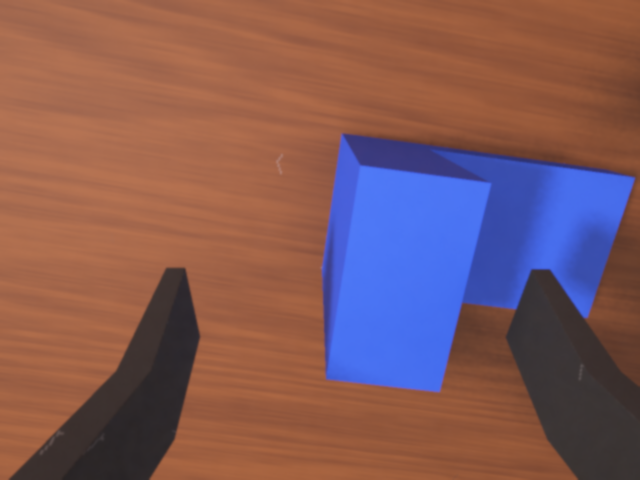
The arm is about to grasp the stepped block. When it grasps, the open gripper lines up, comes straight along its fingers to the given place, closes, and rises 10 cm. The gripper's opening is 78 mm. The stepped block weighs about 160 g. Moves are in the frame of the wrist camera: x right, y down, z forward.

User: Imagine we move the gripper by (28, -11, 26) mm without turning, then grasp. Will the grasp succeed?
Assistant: Yes.

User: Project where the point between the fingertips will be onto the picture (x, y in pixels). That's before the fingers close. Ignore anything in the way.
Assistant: (442, 257)

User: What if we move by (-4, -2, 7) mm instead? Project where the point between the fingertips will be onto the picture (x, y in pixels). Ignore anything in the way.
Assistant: (339, 292)

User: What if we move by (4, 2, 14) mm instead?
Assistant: (367, 306)

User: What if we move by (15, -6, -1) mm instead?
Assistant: (418, 281)

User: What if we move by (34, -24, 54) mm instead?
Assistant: (439, 216)

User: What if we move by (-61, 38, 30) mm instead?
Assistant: (148, 416)

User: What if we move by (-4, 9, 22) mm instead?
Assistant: (335, 325)

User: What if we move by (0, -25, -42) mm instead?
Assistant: (376, 177)
